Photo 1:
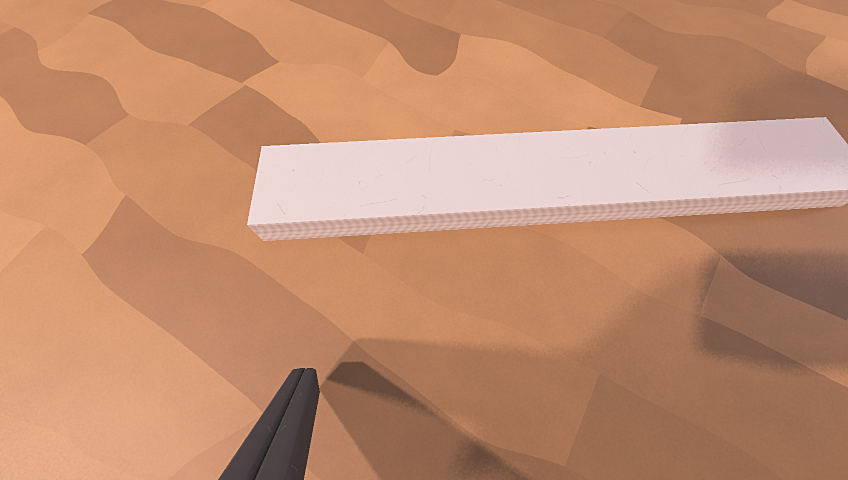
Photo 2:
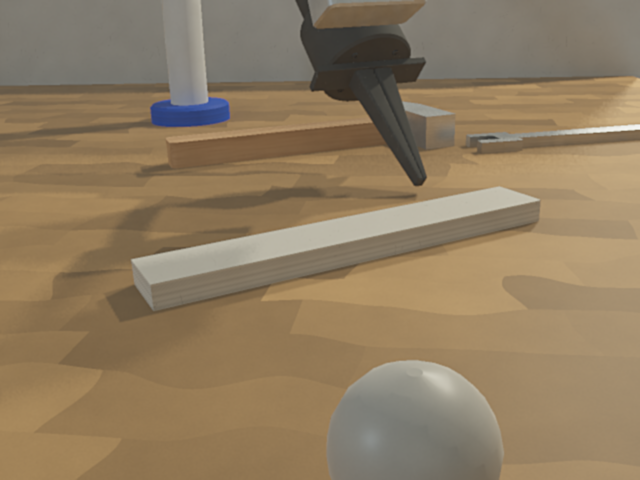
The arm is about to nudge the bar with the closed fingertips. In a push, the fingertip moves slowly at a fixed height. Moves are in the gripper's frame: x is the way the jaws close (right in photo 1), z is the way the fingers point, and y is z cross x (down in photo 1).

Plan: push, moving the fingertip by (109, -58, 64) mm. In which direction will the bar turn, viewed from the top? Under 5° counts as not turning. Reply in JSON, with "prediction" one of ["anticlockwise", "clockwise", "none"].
{"prediction": "none"}

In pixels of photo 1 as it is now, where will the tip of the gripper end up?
(592, 152)

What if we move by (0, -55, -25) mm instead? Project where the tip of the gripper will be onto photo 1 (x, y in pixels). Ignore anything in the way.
(217, 243)
